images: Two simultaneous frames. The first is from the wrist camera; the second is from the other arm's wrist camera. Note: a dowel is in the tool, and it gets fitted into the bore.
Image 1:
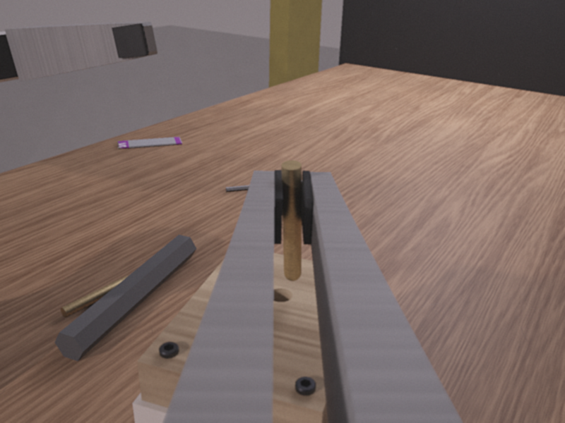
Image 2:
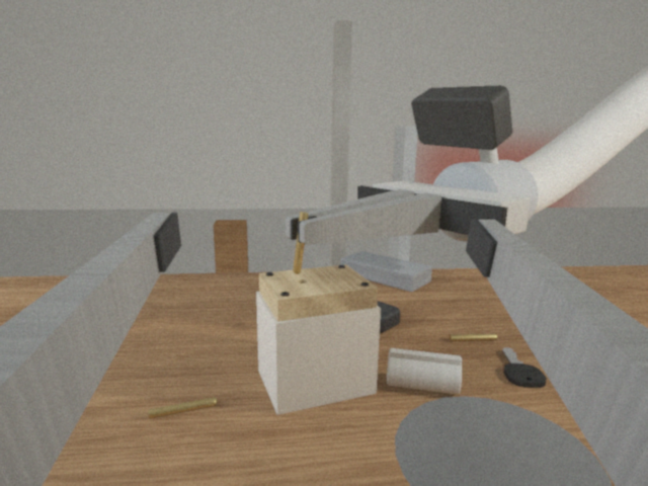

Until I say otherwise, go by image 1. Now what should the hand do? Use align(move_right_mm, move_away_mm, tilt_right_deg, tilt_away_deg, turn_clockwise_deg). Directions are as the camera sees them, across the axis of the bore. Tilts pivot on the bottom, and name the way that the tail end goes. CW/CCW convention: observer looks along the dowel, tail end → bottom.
align(-3.3, -2.3, 2, 7, 0)
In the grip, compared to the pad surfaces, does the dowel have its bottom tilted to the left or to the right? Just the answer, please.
Right
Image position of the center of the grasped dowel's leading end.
(292, 278)
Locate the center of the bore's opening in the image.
(280, 295)
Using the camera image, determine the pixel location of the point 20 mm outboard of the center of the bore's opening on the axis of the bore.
(282, 234)
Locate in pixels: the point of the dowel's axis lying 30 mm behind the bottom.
(291, 189)
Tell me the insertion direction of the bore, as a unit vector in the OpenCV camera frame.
[-0.03, 0.90, 0.43]
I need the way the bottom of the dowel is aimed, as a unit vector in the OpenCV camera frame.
[0.01, 0.84, 0.54]
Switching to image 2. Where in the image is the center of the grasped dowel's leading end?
(296, 274)
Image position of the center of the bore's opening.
(302, 281)
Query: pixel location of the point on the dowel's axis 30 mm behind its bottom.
(302, 224)
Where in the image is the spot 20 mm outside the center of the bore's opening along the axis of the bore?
(302, 249)
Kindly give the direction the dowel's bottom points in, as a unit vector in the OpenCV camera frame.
[-0.13, 0.97, 0.21]
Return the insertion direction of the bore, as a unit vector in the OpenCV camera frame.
[-0.01, 0.97, 0.25]
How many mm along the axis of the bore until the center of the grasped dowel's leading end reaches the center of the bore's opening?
4.2 mm
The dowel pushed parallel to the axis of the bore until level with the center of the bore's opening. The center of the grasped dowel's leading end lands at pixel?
(296, 280)
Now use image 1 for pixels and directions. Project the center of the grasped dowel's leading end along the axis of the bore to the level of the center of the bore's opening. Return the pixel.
(292, 290)
